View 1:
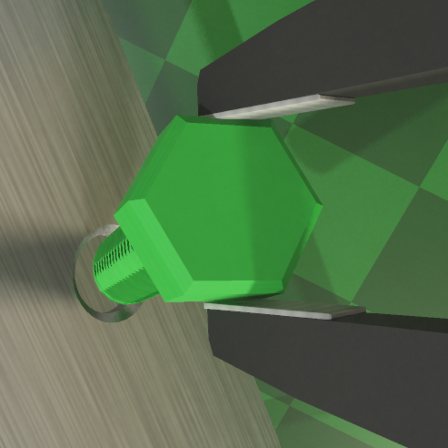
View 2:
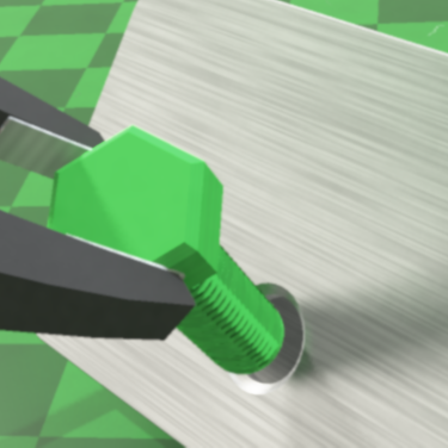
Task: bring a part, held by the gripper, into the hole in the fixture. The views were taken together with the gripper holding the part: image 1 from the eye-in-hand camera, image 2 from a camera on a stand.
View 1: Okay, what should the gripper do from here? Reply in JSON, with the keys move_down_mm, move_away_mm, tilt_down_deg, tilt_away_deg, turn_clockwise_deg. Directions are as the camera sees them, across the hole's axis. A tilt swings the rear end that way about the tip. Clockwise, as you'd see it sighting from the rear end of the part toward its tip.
{"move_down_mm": 0.9, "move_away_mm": 0.4, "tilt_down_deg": 7, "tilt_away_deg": 25, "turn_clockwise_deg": 0}
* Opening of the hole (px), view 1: (113, 273)
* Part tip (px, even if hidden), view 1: (127, 268)
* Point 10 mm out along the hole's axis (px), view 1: (142, 271)
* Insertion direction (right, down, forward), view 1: [-0.70, 0.11, 0.70]
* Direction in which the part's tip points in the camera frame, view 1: [-0.32, 0.24, 0.92]
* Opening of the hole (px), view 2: (262, 337)
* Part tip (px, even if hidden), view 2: (245, 335)
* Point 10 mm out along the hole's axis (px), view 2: (227, 330)
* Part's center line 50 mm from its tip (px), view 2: (154, 242)
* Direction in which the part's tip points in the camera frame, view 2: [0.33, 0.46, 0.83]
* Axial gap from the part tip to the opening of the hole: 5.8 mm
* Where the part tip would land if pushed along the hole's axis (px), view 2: (265, 339)
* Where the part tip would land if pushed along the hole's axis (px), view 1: (111, 269)
